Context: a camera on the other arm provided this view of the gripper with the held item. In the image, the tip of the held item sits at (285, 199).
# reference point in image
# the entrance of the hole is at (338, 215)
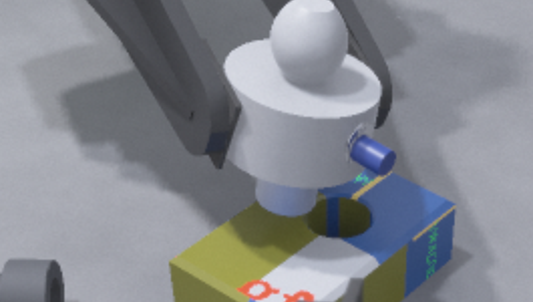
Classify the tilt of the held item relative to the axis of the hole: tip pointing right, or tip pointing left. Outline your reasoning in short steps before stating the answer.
Tip at (285, 199)
30 mm back along its center line: (302, 86)
If it were straight, that would be at (280, 89)
The difference has a component of 21.8 px right
At about 4.53 px/mm, that's 21.8 / 4.53 = 4.8 mm
Its tail end leans asin(4.8 / 30) = 9° that way, so its tip points left
Answer: Left
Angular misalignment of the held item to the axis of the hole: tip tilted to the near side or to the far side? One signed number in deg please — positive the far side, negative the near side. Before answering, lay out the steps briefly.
If it were straight, the held item would be seen about 53° from end-on
It's seen about 57° from end-on
Its tail end leans 57 - 53 = 4° to the far side, so its tip points to the near side
Answer: -4
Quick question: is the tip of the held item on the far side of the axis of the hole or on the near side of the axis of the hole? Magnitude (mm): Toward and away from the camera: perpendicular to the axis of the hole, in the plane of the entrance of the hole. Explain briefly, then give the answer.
Tip at (285, 199), hole at (338, 215)
Gap along the axis ≈ 6.3 mm
Pushed straight in, it lands at (286, 220)
Its miss has a component of 4.8 px to the near side
Scale that way ≈ 2.56 px/mm
Offset = 4.8 / 2.56 = 1.9 mm
Answer: Near side, 1.9 mm
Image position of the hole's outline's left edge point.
(305, 215)
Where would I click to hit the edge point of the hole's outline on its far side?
(337, 194)
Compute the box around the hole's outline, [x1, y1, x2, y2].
[305, 194, 372, 236]
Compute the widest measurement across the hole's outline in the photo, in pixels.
67 px
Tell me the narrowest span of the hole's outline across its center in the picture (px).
42 px
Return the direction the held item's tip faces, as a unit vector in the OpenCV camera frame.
[-0.20, 0.73, 0.65]
